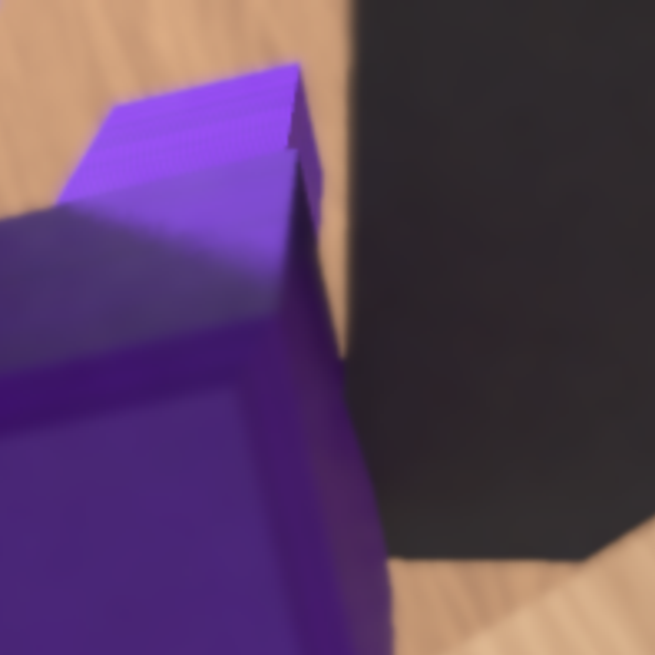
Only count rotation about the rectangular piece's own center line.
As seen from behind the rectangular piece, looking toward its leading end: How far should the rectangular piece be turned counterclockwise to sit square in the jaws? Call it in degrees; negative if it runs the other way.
-13
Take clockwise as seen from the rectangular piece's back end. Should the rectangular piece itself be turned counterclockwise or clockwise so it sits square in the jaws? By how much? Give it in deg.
13 deg clockwise
